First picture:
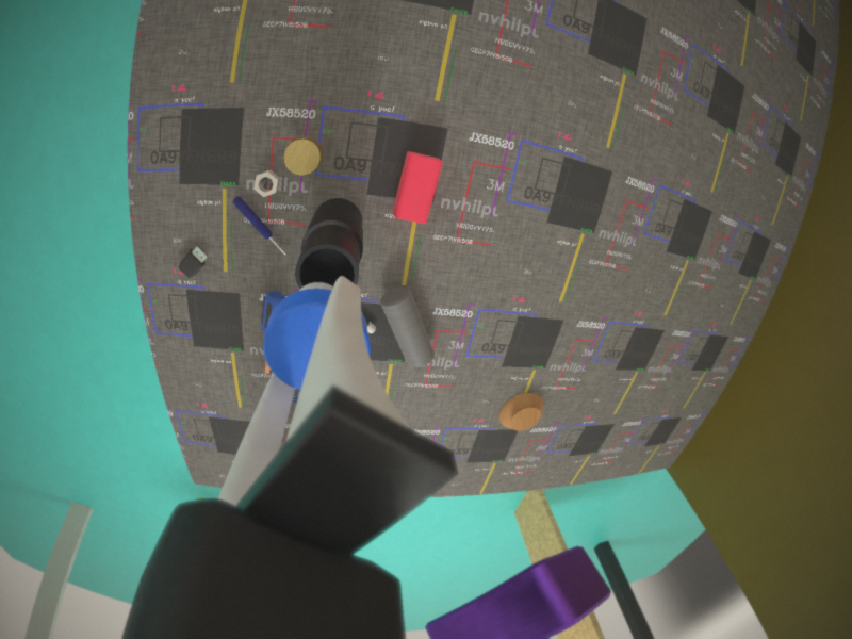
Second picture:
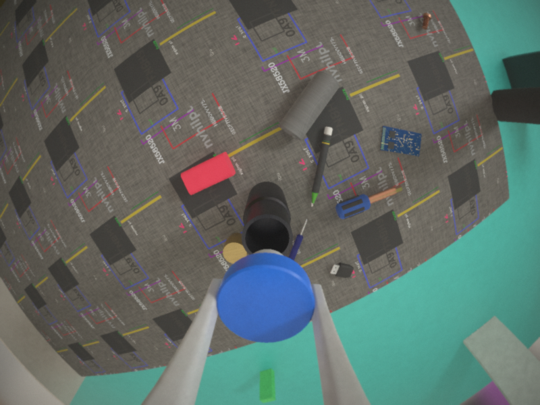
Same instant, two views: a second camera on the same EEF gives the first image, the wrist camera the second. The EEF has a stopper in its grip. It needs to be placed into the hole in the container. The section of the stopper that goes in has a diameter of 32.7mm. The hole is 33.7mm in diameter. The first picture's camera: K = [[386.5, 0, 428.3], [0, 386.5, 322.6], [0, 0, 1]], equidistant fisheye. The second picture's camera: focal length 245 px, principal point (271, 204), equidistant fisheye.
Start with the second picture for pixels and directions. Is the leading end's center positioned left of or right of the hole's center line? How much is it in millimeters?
0.3 mm left

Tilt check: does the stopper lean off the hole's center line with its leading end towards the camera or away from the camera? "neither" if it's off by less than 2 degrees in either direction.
Away

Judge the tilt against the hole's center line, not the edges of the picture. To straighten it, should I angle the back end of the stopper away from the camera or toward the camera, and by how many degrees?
Away from the camera, 3 degrees

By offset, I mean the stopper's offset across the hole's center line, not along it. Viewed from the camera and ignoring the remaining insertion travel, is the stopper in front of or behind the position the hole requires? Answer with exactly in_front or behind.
behind

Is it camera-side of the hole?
No.
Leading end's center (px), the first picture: (318, 306)
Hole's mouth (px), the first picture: (326, 275)
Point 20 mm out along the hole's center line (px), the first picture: (324, 289)
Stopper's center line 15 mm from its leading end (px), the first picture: (317, 321)
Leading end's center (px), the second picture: (267, 269)
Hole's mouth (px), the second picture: (267, 238)
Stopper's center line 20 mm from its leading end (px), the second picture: (266, 286)
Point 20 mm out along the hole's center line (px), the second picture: (267, 250)
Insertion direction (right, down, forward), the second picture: [-0.02, -0.28, 0.96]
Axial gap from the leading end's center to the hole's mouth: 41.8 mm
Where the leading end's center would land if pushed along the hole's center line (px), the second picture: (266, 240)
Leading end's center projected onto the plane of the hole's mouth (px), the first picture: (324, 273)

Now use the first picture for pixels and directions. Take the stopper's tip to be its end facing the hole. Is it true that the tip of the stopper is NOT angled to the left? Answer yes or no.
no
